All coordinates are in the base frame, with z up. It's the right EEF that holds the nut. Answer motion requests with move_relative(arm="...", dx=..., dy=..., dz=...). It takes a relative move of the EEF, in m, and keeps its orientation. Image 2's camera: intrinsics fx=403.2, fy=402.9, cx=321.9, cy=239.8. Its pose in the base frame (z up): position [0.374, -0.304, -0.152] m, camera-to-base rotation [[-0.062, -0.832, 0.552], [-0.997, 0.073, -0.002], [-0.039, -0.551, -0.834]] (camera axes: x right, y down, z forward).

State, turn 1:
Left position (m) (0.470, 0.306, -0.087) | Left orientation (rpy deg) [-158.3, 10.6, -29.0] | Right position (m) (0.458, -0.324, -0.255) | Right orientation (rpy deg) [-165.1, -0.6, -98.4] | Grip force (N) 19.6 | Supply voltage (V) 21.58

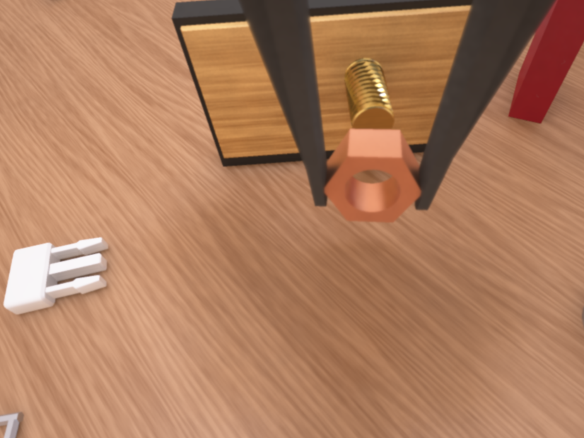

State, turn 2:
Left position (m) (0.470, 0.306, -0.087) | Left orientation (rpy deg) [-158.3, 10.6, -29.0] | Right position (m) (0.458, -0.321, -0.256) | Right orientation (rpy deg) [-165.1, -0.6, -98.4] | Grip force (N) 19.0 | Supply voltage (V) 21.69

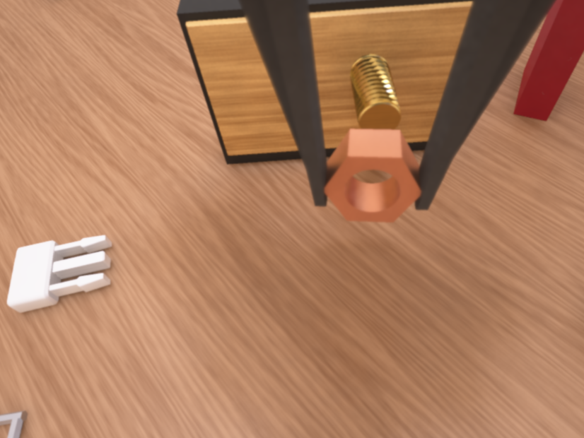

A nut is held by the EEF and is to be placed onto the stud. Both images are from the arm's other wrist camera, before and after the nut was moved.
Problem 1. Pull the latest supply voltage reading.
21.69 V
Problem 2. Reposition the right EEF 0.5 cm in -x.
move_relative(arm="right", dx=-0.005, dy=0.000, dz=0.000)
